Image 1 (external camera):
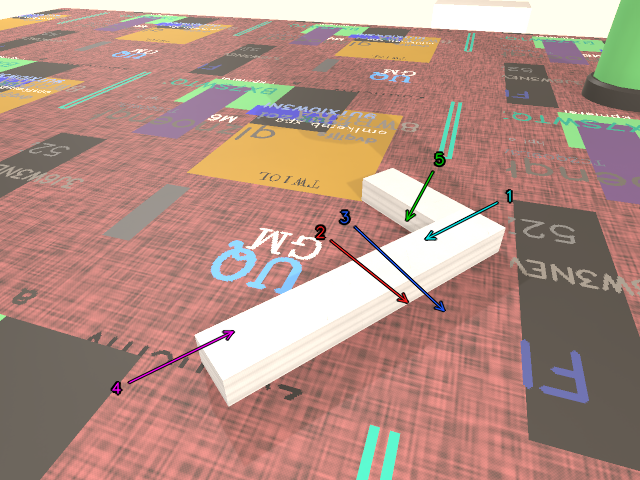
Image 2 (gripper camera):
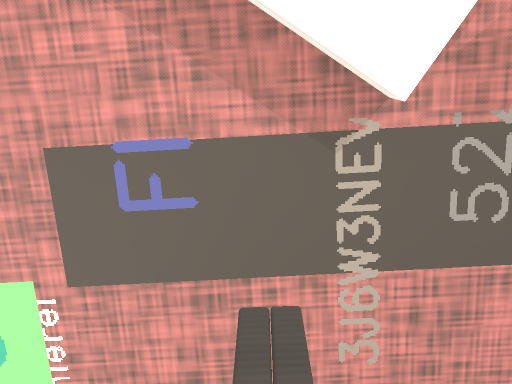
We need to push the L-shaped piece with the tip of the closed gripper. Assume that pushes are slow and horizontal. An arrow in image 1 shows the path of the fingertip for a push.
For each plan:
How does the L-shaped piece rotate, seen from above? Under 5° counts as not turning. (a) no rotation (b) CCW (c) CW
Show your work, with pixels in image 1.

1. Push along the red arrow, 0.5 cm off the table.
Center of mass: (384, 259)
Path: (331, 240) to (406, 301)
Looking along the push, its line passes 1.1 cm right of the center of mass.
Pushing on the right turns it counterclockwise.
Answer: b
